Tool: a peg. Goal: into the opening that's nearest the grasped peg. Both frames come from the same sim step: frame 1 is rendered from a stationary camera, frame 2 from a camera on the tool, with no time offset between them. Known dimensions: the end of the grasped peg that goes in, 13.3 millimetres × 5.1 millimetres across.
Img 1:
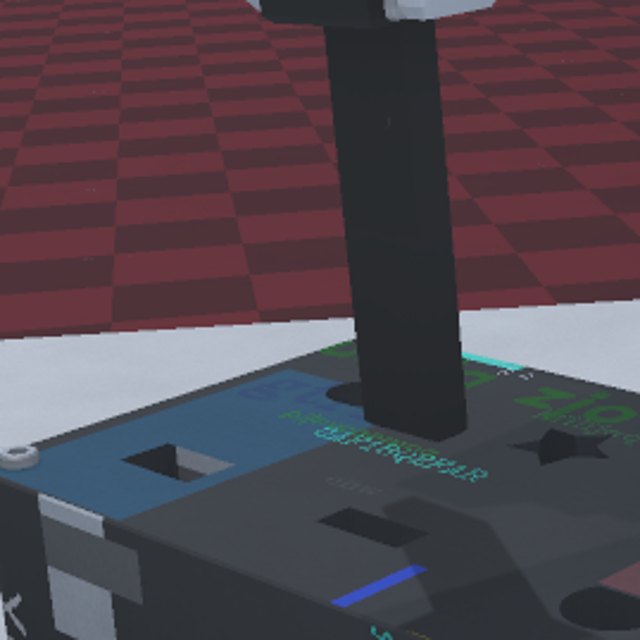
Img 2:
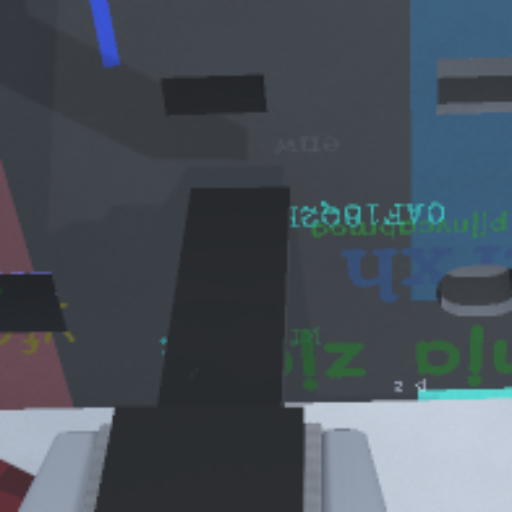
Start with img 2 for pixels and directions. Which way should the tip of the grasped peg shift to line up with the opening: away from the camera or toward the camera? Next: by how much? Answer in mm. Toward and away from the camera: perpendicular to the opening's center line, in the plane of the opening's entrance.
10 mm toward
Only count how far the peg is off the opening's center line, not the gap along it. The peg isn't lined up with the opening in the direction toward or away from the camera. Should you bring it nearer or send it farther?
Nearer
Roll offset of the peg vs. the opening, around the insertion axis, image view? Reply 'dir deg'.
cw 2.8
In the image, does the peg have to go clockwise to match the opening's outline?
No.
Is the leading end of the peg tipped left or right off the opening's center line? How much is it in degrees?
1.1° left
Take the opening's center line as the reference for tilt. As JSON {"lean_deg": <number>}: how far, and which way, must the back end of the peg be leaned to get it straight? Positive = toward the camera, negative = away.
{"lean_deg": -1.8}
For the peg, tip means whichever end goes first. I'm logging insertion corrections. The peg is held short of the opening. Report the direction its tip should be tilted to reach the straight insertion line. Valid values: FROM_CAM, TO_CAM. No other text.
TO_CAM
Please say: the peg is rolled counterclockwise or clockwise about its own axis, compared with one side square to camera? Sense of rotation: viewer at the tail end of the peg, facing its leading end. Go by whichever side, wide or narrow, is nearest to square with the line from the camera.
Counterclockwise
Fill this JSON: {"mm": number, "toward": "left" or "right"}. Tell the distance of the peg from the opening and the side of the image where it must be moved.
{"mm": 6, "toward": "left"}
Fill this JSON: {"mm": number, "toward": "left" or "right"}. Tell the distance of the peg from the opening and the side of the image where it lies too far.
{"mm": 6, "toward": "right"}
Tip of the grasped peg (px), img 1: (415, 428)
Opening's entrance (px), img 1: (372, 527)
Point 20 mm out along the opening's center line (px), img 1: (361, 366)
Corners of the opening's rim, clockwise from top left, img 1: (315, 521), (349, 507), (430, 533), (396, 548)
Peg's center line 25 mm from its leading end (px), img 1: (397, 228)
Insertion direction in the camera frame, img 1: [0.04, 0.93, 0.37]
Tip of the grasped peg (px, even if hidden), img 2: (241, 201)
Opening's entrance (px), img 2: (214, 95)
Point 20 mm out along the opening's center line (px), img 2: (198, 179)
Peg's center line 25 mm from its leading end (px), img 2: (230, 316)
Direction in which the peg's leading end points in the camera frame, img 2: [-0.01, -0.68, 0.74]
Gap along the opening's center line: 9 mm
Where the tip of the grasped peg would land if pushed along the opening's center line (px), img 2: (246, 166)
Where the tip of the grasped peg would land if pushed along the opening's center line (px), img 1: (419, 493)
